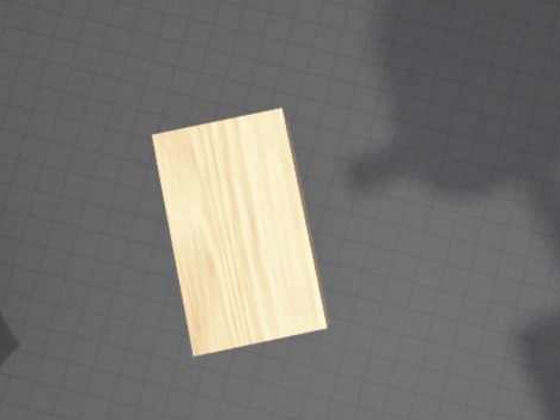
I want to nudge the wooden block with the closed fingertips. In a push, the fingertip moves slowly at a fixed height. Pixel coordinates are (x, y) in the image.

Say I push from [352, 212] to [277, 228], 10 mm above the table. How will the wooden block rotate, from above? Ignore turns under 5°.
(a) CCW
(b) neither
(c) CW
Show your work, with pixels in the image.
In the image, it goes mostly left.
The center of mass is at [244, 233].
The push's line passes through the center of mass.
Pushing left, through the center of mass, slides it with almost no turn.
Answer: b
